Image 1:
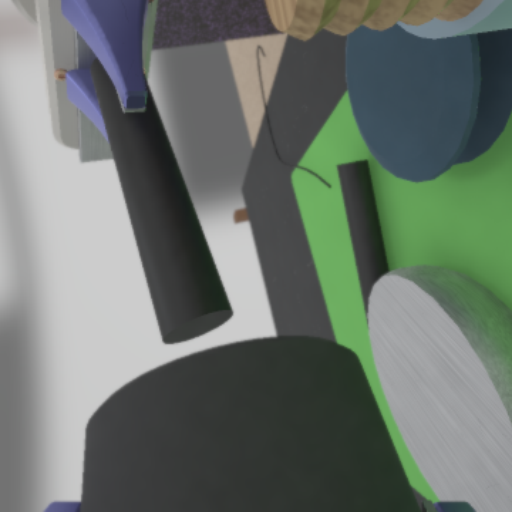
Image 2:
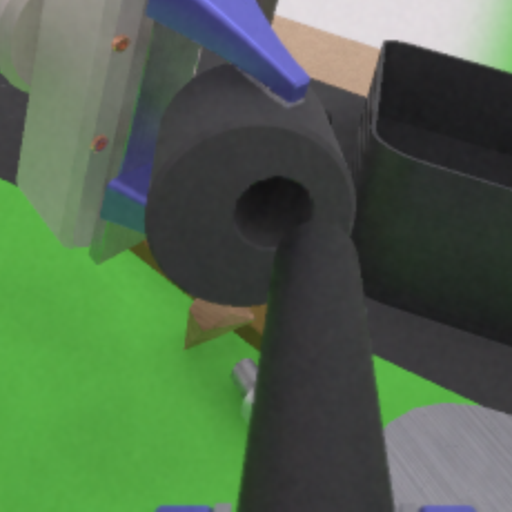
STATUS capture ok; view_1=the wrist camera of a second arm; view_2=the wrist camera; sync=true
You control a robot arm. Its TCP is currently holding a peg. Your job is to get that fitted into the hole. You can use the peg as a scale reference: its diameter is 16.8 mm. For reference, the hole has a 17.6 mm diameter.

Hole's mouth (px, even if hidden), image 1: [222, 407]
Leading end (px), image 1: [199, 327]
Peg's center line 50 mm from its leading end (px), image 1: [145, 160]
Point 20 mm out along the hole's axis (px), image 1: [206, 308]
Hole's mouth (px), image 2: [274, 213]
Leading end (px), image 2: [316, 263]
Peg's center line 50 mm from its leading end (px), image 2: [315, 457]
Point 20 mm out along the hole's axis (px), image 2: [284, 273]
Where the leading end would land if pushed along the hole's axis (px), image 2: [302, 208]
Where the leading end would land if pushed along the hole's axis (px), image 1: [211, 420]
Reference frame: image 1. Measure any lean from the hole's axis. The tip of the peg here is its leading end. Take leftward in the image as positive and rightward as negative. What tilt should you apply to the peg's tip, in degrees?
10°
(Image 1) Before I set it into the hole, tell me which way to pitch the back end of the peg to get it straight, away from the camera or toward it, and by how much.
Away from the camera by 12°
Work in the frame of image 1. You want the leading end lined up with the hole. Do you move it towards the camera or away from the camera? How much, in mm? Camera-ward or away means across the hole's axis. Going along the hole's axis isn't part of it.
Towards, 6.1 mm
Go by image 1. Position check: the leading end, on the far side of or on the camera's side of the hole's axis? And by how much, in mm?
Far side, 6.1 mm
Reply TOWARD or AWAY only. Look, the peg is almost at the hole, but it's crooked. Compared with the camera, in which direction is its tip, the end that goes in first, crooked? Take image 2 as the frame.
AWAY
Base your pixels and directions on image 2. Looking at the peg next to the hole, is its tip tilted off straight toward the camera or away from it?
Its tip is tilted off away from the camera.
